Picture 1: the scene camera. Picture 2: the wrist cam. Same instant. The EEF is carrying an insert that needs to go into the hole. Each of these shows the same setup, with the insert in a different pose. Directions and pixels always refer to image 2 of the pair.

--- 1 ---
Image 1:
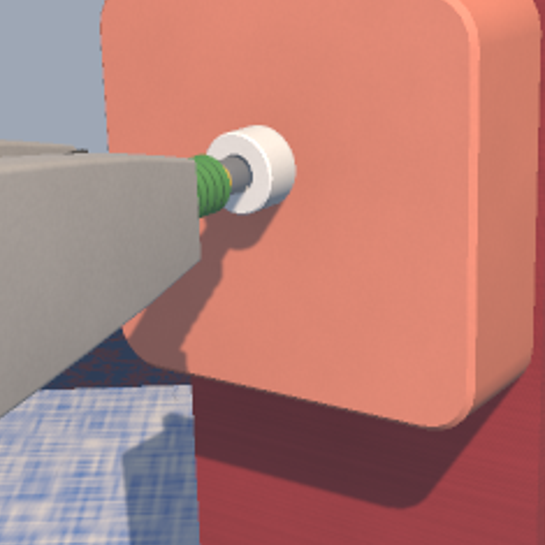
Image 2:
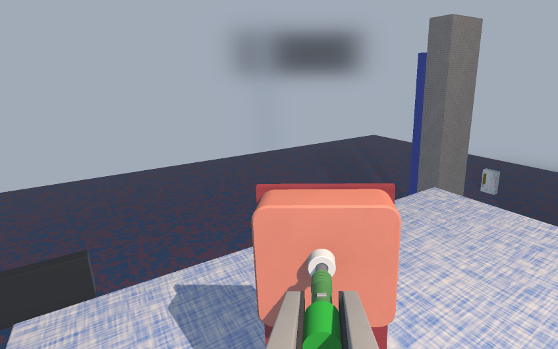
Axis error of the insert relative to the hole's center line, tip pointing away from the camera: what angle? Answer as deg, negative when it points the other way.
0
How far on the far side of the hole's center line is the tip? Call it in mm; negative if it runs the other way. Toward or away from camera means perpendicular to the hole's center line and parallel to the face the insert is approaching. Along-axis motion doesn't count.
0
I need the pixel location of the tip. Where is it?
x=321, y=269
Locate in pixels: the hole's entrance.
x=321, y=269
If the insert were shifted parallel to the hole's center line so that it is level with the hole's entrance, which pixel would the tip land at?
x=321, y=269

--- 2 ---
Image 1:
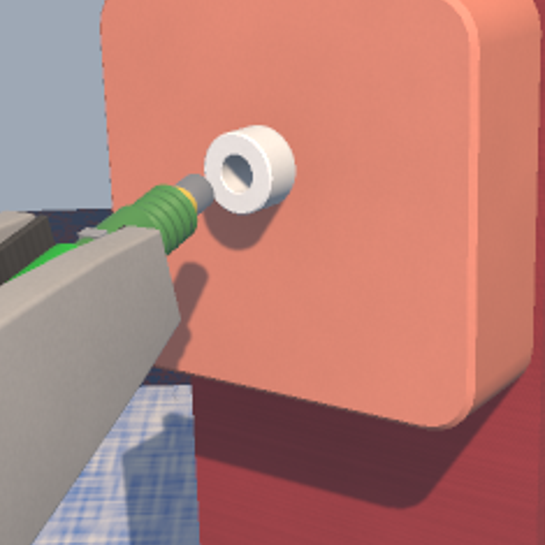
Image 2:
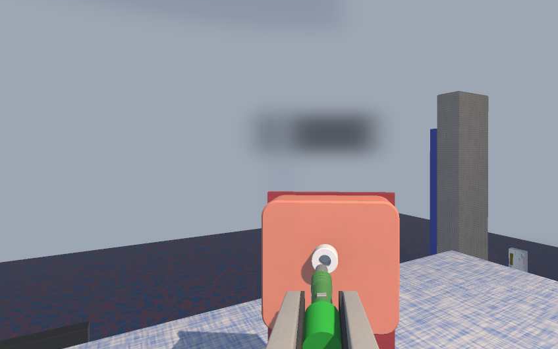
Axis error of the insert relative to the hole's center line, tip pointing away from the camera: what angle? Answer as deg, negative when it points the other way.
-14
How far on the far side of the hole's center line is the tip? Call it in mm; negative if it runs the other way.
1
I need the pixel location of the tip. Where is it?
x=321, y=269
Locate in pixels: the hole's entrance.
x=324, y=261
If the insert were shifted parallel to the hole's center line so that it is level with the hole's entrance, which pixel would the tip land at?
x=322, y=263

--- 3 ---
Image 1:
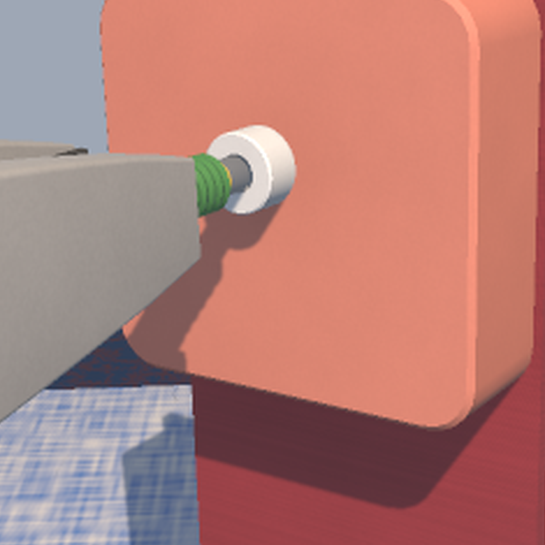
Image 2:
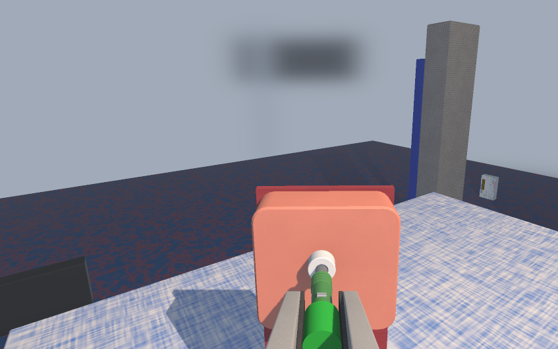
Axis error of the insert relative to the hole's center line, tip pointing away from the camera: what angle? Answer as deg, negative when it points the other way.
0
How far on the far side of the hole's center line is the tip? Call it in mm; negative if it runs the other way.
0
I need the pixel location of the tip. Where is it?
x=321, y=270
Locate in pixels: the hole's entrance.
x=321, y=270
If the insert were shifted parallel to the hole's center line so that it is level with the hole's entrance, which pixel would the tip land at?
x=321, y=270
